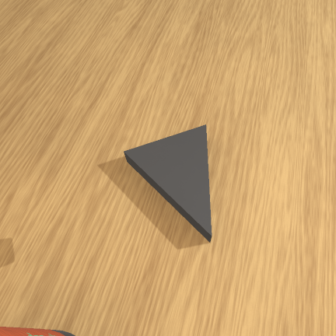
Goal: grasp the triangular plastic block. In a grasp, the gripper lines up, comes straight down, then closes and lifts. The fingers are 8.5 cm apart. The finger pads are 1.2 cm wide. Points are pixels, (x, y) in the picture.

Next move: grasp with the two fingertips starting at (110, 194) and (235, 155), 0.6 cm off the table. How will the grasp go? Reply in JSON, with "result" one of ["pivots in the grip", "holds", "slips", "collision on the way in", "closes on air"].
{"result": "holds"}
